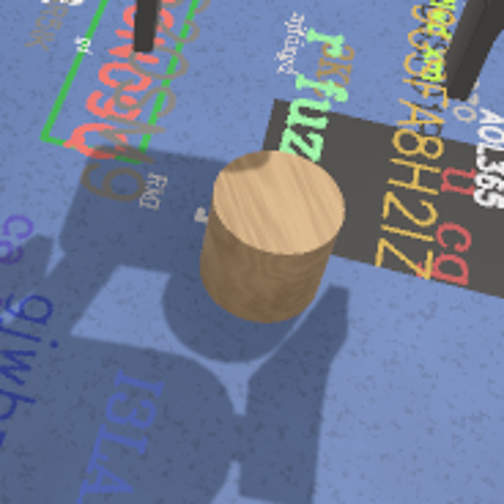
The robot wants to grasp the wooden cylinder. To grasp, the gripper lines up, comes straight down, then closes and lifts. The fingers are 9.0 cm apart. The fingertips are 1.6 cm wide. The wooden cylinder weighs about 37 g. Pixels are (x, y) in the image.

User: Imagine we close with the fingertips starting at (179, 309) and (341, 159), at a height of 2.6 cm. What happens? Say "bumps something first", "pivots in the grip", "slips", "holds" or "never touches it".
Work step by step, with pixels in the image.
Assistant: Way in: clear.
The fingers overlap it by 1.5 cm from their tips.
Width at the pads: 4.2 cm
Once gripped, the pads press on it head-on.
Weight: about 37 g
Center of mass: (268, 237), 0.1 cm horizontally from the middle of where it's gripped
The pads can hold that.
Answer: holds
